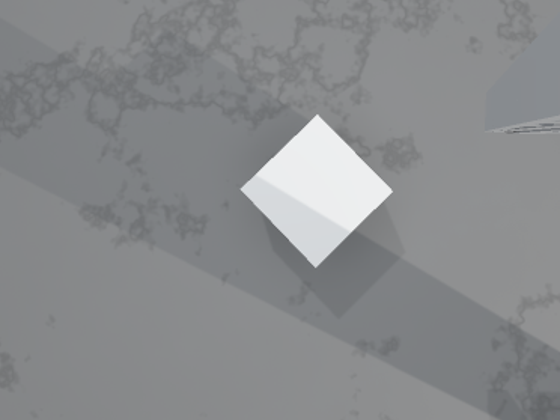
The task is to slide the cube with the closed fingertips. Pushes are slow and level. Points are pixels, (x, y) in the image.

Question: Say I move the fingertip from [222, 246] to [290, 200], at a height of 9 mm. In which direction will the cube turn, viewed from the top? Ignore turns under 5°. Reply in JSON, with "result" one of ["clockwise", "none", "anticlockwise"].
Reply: {"result": "none"}
